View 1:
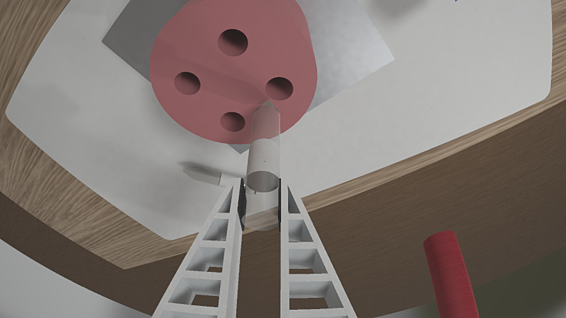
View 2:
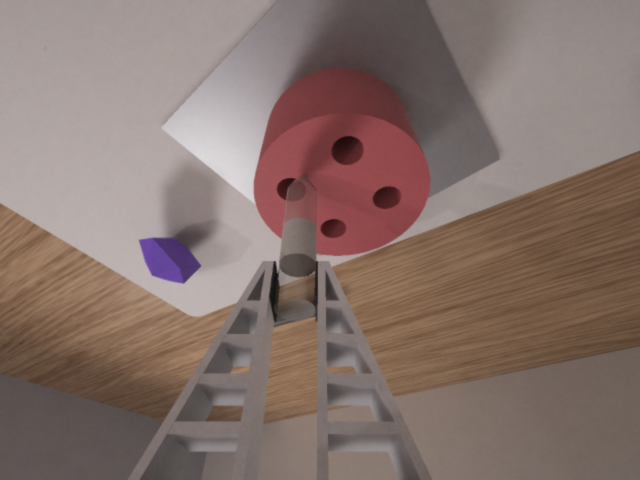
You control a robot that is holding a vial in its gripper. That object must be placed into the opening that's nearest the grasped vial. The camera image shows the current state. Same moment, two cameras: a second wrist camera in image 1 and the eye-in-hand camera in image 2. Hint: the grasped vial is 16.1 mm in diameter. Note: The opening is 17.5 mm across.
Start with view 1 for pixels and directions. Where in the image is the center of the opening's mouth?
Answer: [279, 89]

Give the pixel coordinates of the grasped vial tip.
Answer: [267, 102]

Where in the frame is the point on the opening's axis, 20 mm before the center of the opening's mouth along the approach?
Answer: [278, 107]

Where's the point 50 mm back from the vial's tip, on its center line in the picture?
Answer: [264, 158]

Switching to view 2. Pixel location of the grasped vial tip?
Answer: [303, 177]

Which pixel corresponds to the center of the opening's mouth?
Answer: [291, 190]

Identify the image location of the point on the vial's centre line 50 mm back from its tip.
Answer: [299, 239]

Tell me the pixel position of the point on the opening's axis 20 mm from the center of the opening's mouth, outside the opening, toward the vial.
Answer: [289, 212]

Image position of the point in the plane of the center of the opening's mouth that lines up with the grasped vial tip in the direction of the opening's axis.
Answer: [303, 176]

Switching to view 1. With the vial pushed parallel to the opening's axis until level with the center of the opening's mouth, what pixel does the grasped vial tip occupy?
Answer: [267, 101]

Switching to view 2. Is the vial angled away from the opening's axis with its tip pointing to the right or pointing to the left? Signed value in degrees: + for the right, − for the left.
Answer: 0.0

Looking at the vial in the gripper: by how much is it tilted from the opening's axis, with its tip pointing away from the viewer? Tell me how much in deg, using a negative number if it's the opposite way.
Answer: 0.0

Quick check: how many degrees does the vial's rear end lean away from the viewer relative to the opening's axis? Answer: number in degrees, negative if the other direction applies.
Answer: 0.0

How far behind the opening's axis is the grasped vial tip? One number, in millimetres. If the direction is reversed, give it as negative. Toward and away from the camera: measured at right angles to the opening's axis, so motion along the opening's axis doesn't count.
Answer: -10.4

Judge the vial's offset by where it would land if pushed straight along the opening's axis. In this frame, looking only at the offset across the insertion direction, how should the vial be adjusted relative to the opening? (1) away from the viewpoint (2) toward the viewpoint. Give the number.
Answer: 1

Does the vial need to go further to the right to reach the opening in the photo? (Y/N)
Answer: N

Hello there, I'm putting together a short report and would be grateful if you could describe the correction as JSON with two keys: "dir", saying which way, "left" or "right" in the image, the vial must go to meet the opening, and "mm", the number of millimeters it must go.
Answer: {"dir": "left", "mm": 6.2}

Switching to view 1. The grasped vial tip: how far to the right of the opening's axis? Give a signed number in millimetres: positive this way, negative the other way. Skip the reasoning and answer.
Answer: -6.8

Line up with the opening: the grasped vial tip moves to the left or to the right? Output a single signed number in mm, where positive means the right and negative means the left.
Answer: 6.8
